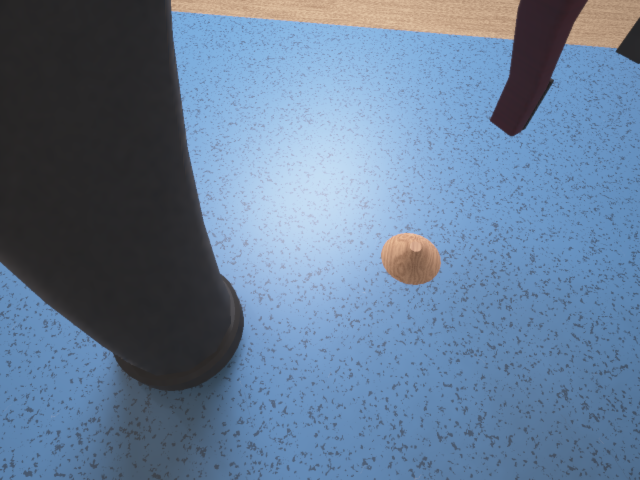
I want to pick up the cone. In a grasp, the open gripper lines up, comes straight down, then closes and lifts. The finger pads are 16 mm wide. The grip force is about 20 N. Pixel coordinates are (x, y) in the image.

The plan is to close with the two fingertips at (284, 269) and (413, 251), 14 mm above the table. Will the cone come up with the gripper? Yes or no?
No
